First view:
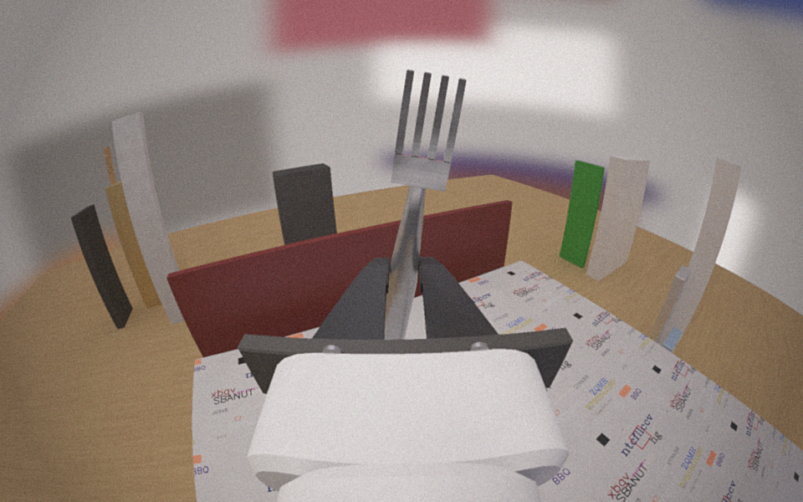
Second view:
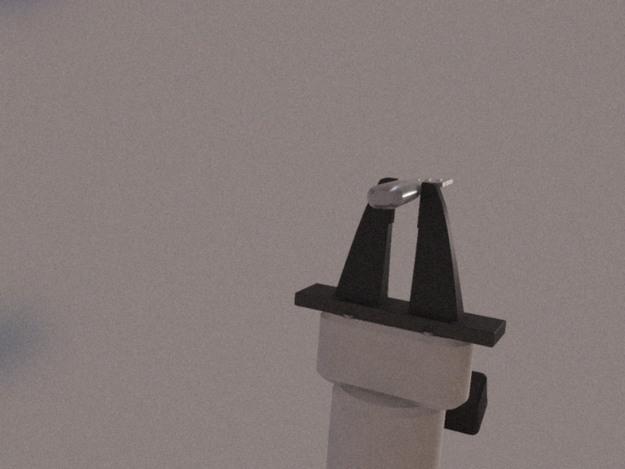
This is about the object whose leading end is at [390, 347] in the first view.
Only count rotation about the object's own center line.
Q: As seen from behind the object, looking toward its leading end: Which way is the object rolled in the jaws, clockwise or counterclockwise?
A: Clockwise

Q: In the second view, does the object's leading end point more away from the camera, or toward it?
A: Toward
